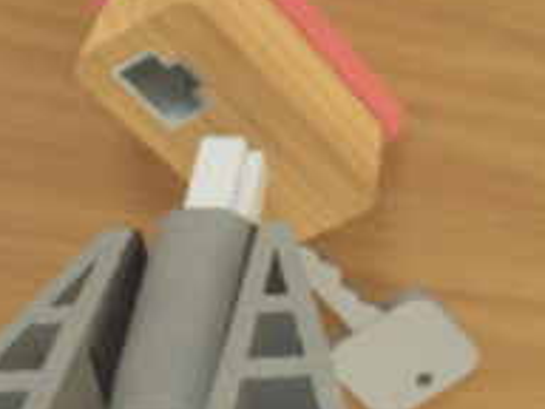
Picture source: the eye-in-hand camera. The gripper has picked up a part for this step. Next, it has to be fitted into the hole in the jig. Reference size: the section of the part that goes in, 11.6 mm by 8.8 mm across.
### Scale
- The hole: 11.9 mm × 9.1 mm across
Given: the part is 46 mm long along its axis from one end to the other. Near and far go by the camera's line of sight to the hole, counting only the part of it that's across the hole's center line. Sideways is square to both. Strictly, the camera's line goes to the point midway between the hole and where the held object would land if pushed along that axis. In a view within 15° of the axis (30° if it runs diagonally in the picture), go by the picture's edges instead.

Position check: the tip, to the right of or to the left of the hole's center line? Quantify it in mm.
Right, 13.2 mm
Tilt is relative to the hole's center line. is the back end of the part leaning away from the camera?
yes
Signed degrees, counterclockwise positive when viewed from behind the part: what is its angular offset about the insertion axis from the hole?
-29.9
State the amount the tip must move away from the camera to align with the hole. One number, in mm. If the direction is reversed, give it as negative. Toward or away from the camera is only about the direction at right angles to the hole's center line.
-7.2
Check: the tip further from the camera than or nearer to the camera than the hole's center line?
Further
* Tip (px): (231, 160)
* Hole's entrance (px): (162, 89)
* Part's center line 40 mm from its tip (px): (177, 395)
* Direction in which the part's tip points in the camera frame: [0.01, -0.72, 0.70]
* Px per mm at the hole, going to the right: 6.7
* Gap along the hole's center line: 3.7 mm
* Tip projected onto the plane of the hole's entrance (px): (235, 145)
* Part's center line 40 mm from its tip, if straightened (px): (177, 369)
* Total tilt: 8.8°
